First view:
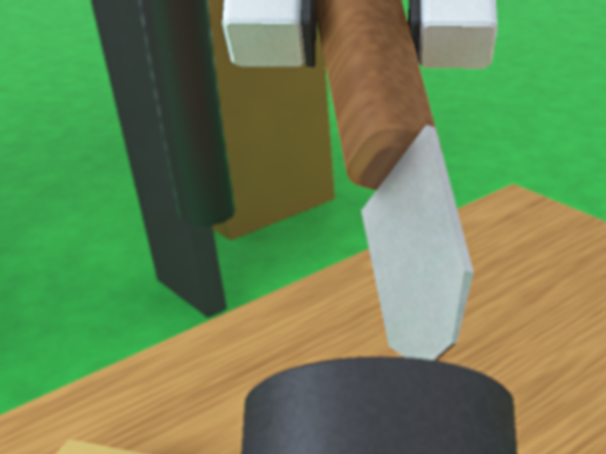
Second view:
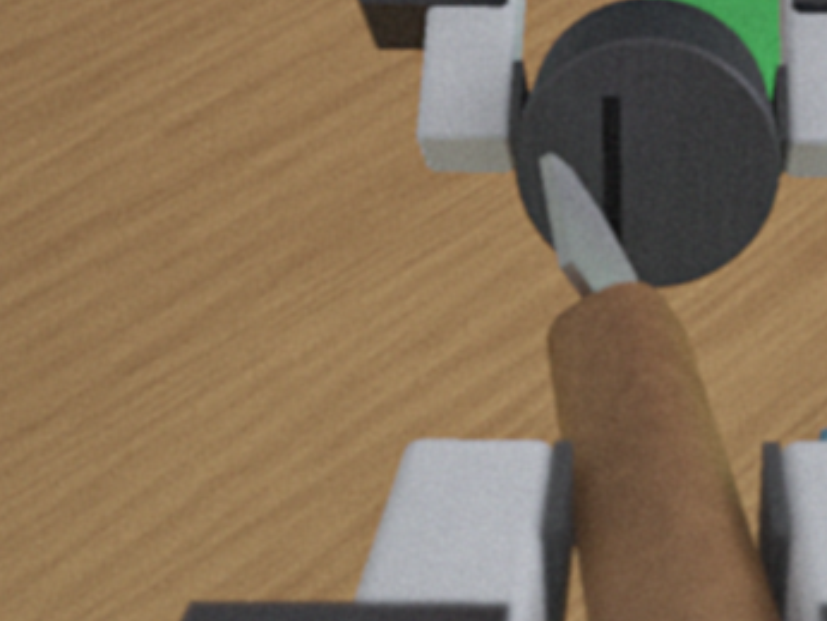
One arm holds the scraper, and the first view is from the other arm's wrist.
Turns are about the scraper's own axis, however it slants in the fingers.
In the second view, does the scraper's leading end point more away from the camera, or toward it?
Away
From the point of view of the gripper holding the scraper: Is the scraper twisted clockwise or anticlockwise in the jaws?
Anticlockwise
